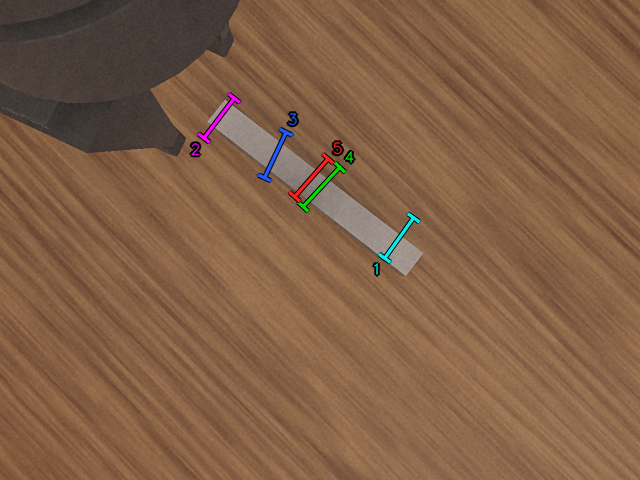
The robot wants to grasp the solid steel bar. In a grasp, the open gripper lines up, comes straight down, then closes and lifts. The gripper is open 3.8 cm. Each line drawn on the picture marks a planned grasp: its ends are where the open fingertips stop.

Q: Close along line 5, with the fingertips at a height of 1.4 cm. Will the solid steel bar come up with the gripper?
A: Yes.
